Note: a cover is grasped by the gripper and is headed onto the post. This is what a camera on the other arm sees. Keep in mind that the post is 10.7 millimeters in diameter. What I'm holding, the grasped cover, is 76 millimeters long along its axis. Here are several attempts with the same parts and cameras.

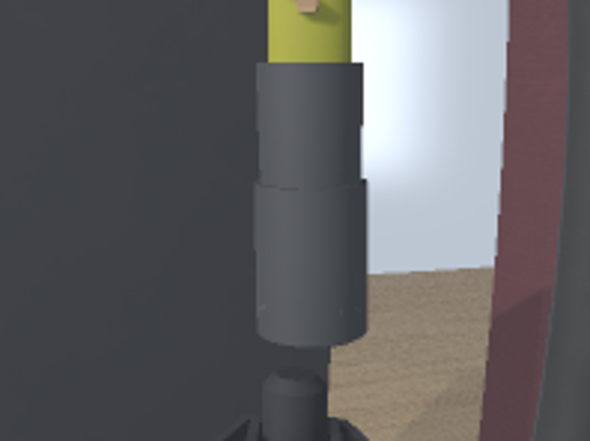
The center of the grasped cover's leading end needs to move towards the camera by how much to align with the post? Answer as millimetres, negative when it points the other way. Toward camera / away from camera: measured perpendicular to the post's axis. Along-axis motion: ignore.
-3
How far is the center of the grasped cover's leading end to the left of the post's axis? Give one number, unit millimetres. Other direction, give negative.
-2

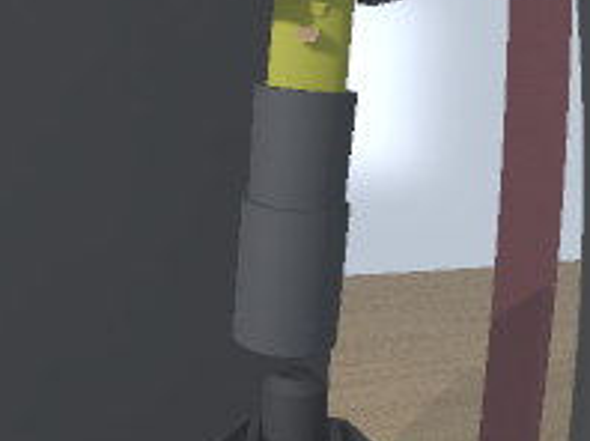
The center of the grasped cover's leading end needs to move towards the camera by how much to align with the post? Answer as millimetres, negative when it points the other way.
+5
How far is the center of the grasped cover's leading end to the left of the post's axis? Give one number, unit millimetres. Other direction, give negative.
+2

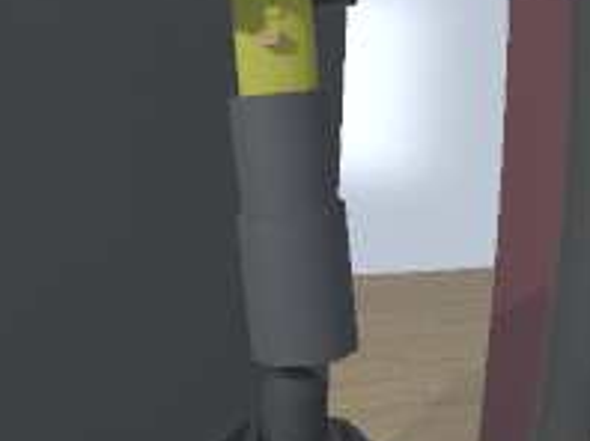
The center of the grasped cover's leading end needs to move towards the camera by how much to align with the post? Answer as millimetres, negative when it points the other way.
+1
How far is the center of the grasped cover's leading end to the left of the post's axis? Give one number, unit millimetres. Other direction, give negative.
-2
